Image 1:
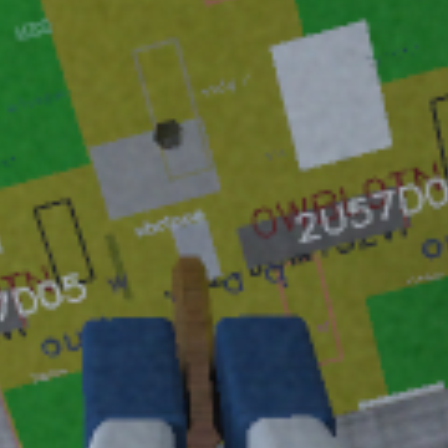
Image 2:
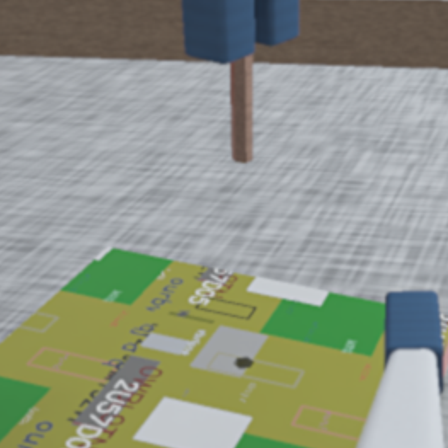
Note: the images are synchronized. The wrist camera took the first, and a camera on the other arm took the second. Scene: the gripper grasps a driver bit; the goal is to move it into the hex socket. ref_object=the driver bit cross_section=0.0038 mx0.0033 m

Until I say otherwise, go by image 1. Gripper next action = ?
Turn the driver bit 16 degrees counterclockwise, as seen from its tail end. Then push it straight in.
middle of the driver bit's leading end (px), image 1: (189, 269)
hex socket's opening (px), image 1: (169, 134)
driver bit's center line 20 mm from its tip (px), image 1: (196, 360)
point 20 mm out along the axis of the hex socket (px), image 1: (176, 189)
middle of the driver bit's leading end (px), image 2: (242, 160)
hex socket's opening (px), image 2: (243, 362)
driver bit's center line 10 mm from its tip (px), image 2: (241, 104)
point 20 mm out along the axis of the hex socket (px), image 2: (243, 276)
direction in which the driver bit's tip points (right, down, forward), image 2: [-0.07, 0.86, 0.50]
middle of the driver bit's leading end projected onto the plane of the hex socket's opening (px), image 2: (242, 363)
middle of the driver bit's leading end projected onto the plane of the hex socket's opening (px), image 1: (170, 135)
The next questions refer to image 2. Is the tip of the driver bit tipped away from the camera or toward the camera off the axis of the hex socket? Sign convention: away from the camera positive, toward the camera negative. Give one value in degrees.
-2
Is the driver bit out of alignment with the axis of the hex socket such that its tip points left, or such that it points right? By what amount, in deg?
1 degree right
